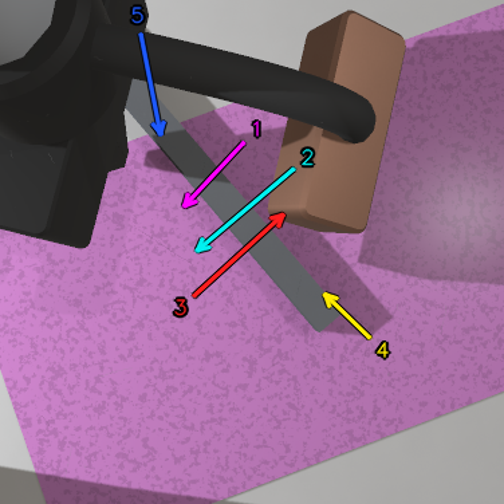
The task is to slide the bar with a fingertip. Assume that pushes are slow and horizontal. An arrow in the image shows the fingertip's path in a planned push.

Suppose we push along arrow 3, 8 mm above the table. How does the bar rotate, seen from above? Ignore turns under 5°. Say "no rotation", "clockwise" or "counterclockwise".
counterclockwise
